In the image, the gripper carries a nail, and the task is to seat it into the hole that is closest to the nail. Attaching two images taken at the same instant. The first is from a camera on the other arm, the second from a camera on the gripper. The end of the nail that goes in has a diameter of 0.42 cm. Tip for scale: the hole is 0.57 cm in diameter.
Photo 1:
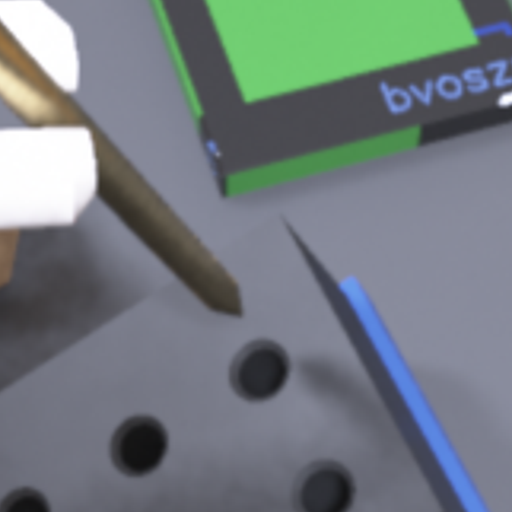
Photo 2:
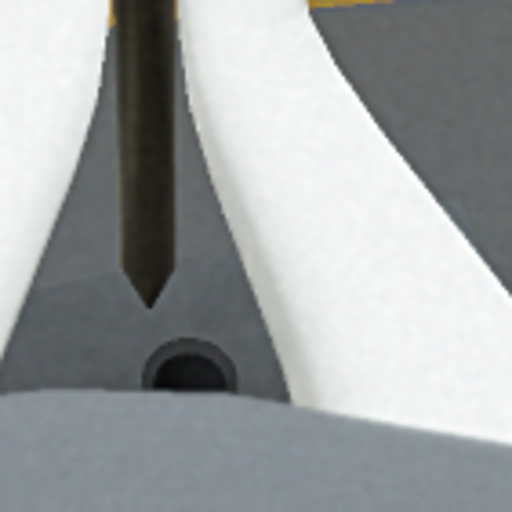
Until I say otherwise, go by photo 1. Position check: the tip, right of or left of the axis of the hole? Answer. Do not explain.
Right
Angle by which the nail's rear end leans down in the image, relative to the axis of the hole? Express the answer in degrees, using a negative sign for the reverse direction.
-1
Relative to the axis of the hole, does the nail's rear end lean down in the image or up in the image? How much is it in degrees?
Up, 1°
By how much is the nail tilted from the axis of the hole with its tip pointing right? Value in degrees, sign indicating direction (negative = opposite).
-1
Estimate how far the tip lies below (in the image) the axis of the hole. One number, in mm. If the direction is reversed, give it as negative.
-3.5
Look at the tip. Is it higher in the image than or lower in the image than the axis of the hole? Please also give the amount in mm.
Higher, 3.5 mm
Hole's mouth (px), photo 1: (259,370)
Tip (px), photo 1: (240,314)
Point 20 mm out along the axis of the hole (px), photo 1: (189,309)
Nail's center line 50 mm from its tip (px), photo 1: (19,78)
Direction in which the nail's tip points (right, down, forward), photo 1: [0.30, 0.21, 0.93]
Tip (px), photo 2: (149,305)
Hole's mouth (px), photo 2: (189,381)
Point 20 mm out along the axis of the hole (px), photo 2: (194,245)
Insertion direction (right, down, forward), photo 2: [0.05, 0.69, 0.72]
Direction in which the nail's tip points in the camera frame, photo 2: [0.06, 0.71, 0.70]
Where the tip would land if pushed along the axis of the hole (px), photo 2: (148,360)
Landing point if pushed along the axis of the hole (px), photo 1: (267,340)
